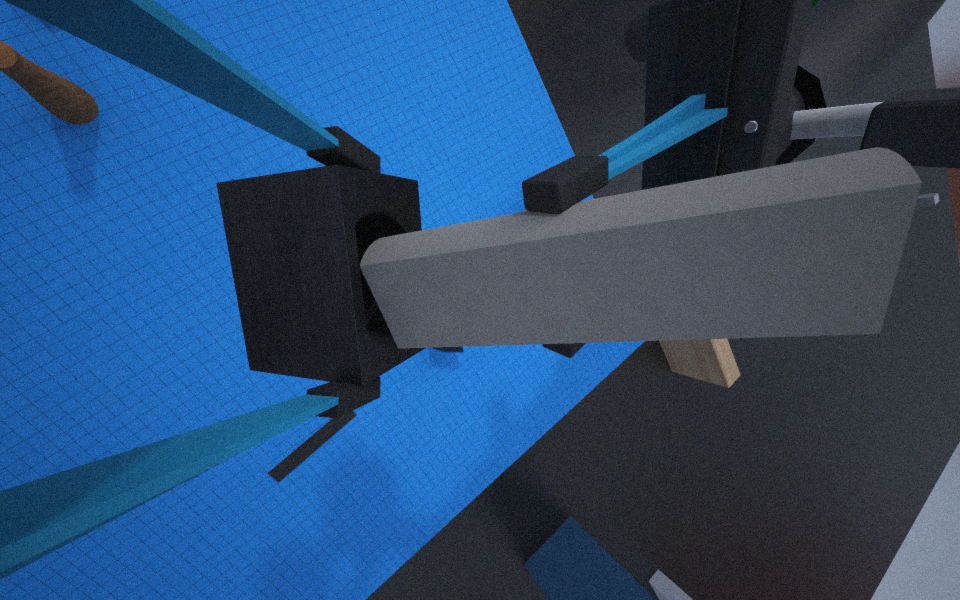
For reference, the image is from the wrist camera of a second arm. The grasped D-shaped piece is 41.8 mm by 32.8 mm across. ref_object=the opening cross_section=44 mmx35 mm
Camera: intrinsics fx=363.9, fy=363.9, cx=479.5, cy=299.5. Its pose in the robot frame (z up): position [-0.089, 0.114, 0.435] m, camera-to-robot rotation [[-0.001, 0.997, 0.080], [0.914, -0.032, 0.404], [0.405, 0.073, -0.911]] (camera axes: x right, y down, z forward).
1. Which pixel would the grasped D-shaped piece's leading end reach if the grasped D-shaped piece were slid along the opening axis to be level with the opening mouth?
(391, 292)
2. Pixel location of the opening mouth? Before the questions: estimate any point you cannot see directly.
(386, 274)
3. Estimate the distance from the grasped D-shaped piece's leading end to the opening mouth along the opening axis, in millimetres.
2.4
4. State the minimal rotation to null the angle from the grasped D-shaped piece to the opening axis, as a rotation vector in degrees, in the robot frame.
[-1, 4, -4]
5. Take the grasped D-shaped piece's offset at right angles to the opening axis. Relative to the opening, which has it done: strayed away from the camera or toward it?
away
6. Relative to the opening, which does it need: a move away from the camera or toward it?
toward
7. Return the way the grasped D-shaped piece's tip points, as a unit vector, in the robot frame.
[0.11, -0.68, -0.73]
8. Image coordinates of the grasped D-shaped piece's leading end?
(396, 292)
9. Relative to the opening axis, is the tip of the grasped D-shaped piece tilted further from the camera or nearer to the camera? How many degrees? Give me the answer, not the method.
0.9° further
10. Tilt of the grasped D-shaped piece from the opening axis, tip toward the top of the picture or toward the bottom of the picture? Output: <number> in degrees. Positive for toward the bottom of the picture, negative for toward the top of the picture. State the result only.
+6.0
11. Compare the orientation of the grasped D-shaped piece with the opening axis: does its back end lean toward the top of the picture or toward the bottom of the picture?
up
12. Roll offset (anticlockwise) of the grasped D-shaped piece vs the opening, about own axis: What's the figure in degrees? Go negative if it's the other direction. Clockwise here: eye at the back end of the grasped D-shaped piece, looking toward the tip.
+20.2
